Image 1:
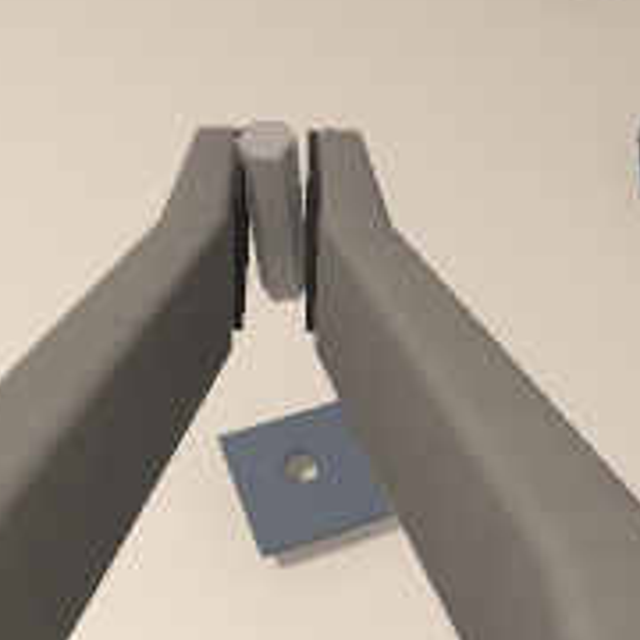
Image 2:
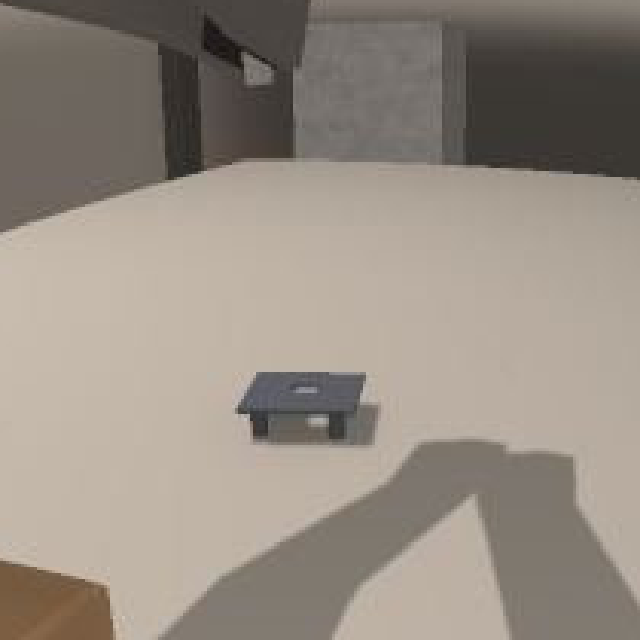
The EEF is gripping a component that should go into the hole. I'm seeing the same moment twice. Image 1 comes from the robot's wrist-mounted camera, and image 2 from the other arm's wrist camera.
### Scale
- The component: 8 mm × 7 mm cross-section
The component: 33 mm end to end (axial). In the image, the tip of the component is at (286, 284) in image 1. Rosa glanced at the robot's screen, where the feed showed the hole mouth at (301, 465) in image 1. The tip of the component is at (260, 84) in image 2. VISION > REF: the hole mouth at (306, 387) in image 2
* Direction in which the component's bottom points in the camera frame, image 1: [0.08, 0.70, 0.71]
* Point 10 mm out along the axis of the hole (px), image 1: (302, 446)
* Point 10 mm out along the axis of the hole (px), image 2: (305, 353)
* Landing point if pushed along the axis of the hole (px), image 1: (280, 505)
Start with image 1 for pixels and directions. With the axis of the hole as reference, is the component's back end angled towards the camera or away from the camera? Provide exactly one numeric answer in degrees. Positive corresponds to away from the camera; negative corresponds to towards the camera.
-2
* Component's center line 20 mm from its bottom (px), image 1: (274, 202)
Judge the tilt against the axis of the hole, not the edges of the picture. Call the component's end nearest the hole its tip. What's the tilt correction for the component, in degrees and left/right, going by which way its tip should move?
5° left
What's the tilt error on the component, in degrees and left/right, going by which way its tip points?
5° right
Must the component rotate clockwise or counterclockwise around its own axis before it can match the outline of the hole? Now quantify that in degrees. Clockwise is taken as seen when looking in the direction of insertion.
Unclear from this view: somewhere between 15° counterclockwise and 44° counterclockwise. I'd look again from closer, or from another side.
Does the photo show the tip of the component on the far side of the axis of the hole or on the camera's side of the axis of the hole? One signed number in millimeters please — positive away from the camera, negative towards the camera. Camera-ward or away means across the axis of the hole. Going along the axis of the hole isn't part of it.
-11.0
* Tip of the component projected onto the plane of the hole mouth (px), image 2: (272, 396)
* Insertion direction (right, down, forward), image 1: [-0.01, 0.73, 0.69]
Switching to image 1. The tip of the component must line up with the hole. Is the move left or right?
Right
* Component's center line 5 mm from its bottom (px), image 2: (257, 66)
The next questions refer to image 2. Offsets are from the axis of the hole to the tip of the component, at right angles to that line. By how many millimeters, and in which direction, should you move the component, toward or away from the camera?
7.0 mm away from the camera
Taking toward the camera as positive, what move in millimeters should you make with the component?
-7.0 mm
